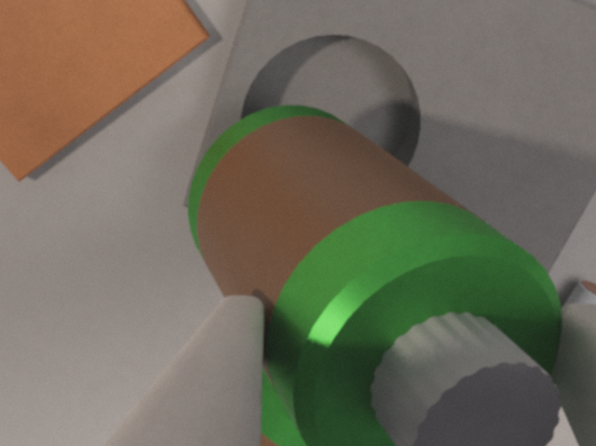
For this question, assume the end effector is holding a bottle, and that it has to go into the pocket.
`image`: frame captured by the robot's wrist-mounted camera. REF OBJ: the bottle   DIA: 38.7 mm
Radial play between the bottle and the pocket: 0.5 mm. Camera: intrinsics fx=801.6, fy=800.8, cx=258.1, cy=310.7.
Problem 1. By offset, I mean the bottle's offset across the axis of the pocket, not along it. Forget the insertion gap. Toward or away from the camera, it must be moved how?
Toward the camera

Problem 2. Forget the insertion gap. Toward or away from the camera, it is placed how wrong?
Too far away from the camera

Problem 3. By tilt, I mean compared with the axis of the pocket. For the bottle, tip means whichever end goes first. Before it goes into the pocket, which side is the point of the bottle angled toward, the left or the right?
It's angled toward the left.

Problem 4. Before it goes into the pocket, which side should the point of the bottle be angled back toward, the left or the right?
It should be angled back toward the right.

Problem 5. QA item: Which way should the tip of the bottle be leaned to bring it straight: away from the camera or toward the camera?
The tip should be leaned 3.3° away from the camera.

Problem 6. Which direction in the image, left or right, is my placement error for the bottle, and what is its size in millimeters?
Left, 11.8 mm
